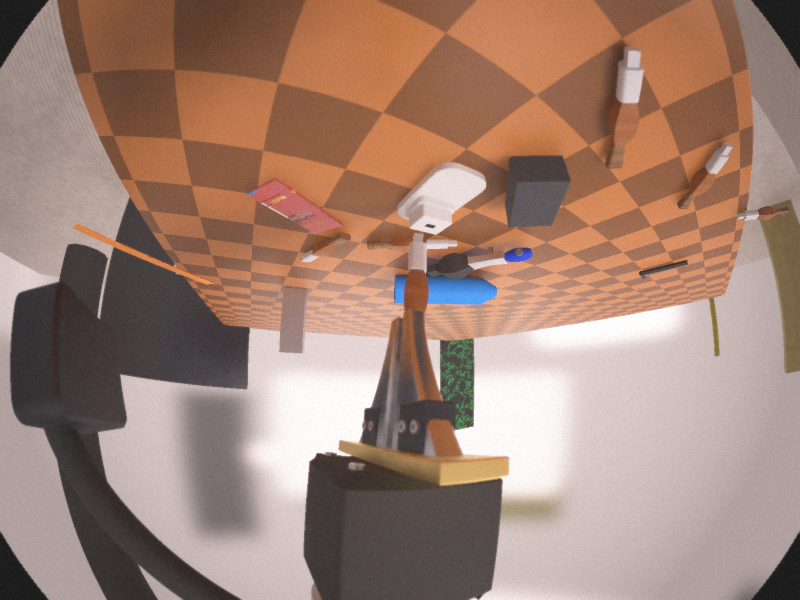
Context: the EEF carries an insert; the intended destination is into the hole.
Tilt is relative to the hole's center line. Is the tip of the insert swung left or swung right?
It's swung right.
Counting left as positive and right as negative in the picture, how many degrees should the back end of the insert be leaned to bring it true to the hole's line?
-2°
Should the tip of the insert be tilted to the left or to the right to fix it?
The tip should be tilted to the left.
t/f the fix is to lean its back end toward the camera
false
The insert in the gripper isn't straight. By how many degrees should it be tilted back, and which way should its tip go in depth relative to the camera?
15°, tip toward the camera
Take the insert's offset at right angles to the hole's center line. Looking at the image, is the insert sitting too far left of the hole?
Yes
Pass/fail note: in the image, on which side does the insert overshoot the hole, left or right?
Left
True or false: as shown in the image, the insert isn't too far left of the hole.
False
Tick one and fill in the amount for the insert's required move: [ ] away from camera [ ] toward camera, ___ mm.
Away from camera, 5 mm
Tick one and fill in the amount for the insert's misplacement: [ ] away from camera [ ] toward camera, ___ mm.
Toward camera, 5 mm
